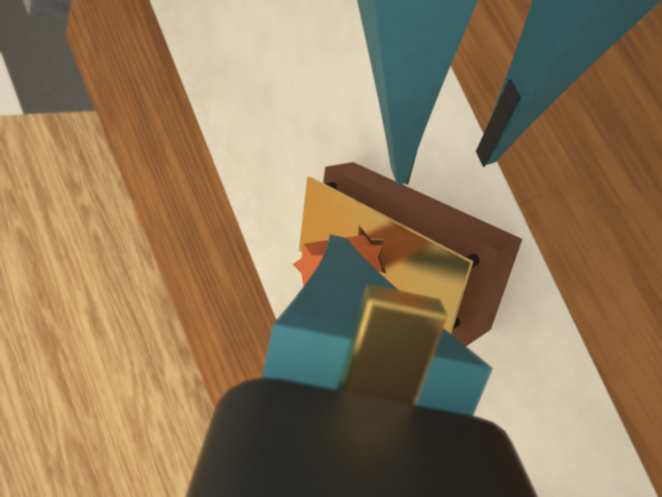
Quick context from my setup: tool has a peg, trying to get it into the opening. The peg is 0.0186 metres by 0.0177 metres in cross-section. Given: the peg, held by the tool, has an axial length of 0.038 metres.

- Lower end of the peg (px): (368, 255)
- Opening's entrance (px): (367, 253)
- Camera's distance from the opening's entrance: 22.1 cm
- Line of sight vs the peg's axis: 40°
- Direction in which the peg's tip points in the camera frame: [0.68, -0.09, 0.73]
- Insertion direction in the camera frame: [0.73, -0.22, 0.65]
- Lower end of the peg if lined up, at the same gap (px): (365, 253)
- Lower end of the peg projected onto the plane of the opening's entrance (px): (370, 254)

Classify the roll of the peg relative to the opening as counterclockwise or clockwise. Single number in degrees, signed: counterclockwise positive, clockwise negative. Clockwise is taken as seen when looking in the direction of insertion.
1

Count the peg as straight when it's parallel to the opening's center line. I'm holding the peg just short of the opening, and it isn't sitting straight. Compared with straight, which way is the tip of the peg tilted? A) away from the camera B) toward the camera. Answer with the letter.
A

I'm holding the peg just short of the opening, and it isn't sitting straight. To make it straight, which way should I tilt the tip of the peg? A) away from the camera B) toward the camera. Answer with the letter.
B

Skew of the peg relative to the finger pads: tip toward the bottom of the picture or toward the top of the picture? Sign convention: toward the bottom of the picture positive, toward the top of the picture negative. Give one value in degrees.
0

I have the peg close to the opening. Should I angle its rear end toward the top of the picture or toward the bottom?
Bottom
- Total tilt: 9°
